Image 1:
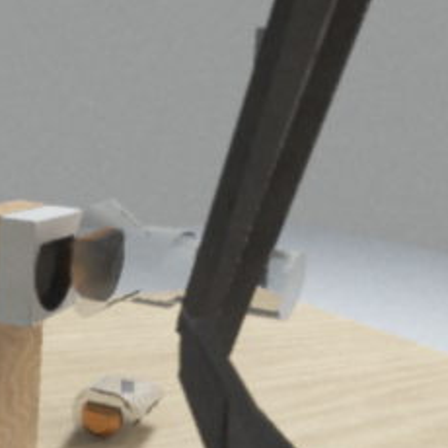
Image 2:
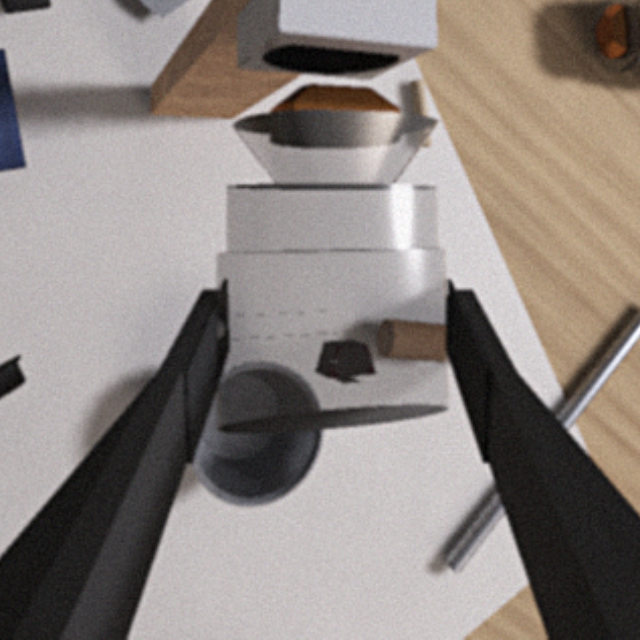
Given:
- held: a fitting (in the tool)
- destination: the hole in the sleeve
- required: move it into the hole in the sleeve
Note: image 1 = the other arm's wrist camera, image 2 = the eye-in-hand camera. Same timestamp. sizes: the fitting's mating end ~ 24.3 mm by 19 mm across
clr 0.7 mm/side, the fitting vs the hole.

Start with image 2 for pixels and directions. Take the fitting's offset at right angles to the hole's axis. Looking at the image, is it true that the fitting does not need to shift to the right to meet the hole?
Yes
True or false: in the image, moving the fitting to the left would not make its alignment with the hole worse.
True
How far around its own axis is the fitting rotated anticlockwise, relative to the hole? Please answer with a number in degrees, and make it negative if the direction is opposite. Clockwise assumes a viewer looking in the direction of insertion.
1.7
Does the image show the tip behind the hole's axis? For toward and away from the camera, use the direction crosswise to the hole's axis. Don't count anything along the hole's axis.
no
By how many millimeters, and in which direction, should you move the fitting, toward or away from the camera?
4.6 mm away from the camera
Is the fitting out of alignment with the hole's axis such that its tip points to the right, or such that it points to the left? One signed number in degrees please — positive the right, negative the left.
-0.8
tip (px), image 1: (77, 254)
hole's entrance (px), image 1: (56, 265)
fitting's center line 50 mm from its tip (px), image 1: (255, 279)
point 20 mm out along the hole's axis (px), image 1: (120, 276)
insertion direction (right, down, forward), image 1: [-0.89, -0.10, 0.44]
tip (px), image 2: (334, 89)
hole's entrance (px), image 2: (331, 59)
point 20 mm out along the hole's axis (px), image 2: (330, 162)
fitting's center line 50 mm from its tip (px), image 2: (338, 363)
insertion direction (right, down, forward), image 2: [0.00, -0.99, 0.10]
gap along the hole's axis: 6.8 mm
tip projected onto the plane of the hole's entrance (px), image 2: (334, 53)
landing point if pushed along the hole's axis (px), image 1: (56, 251)
